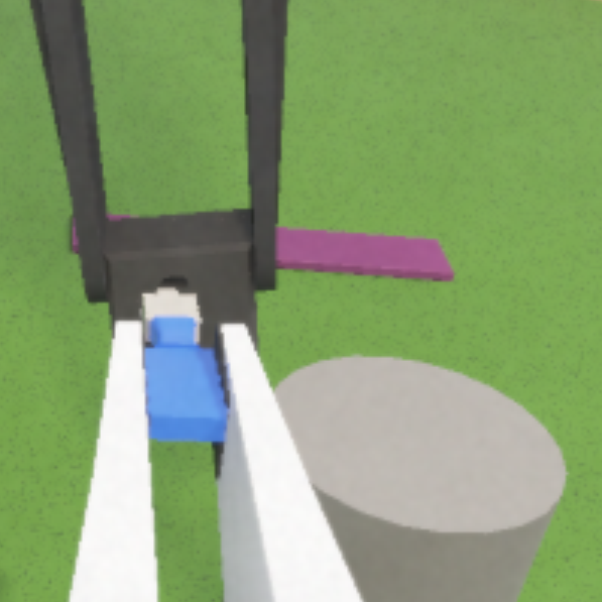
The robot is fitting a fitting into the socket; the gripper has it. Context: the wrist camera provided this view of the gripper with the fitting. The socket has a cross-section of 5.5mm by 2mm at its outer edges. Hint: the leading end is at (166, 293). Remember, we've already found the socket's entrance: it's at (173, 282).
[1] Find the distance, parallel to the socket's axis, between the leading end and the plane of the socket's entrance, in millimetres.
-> 4.1 mm
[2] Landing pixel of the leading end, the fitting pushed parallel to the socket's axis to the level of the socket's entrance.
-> (166, 283)
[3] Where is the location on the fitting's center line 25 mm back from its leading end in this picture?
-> (174, 345)
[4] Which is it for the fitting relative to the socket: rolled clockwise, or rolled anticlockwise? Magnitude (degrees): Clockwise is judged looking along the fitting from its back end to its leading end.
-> 8° clockwise
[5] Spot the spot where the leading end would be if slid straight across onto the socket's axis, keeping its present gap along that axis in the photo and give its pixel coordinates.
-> (173, 292)
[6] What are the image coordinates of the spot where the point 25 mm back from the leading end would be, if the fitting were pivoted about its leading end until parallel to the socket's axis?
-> (164, 364)
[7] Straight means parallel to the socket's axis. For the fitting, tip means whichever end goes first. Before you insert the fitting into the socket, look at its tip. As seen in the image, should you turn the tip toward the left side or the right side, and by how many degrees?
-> The right side, 3 degrees
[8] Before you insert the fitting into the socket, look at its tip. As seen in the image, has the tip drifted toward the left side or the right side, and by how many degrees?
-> The left side, 3 degrees
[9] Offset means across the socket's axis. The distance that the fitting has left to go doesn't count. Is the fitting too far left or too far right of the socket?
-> left
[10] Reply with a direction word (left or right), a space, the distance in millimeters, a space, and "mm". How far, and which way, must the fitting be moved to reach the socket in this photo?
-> right 1.2 mm
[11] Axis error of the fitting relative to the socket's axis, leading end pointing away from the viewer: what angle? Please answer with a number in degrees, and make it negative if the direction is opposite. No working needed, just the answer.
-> 7
